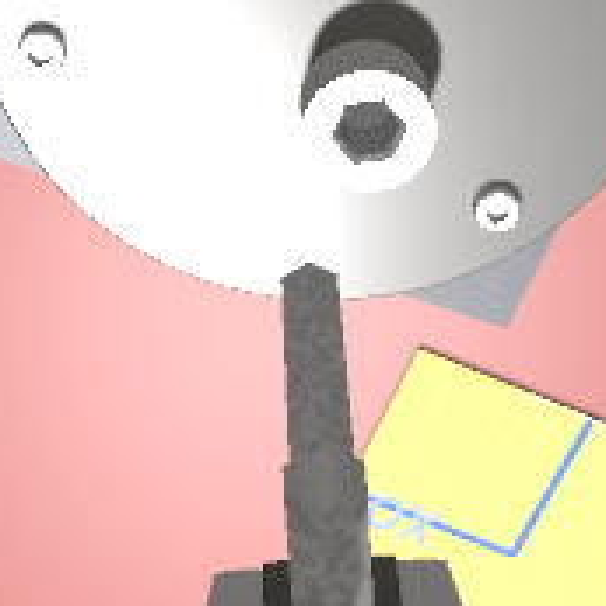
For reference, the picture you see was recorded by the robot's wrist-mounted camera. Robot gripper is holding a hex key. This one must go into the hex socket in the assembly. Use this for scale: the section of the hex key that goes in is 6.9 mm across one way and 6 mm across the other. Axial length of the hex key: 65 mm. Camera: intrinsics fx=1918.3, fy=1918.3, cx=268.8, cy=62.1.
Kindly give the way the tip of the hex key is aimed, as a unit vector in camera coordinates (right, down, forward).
[-0.02, -0.41, 0.91]
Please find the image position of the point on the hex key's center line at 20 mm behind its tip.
x=317, y=396
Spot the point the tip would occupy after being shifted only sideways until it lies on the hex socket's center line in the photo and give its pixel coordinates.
x=386, y=262
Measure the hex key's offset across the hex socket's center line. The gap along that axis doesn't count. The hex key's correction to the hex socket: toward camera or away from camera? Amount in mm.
Toward camera, 2.1 mm.
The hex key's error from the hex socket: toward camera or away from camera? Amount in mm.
Away from camera, 2.1 mm.
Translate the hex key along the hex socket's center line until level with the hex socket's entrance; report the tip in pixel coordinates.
x=301, y=154
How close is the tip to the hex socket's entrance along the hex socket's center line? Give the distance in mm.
31.0 mm
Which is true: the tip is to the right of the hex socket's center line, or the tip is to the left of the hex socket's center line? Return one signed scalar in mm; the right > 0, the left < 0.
-8.3
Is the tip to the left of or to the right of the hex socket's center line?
Left
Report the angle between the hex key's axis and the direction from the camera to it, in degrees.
31
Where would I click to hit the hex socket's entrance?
x=369, y=132
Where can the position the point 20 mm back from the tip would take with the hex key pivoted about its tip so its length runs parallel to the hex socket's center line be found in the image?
x=316, y=395
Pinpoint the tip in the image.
x=309, y=287
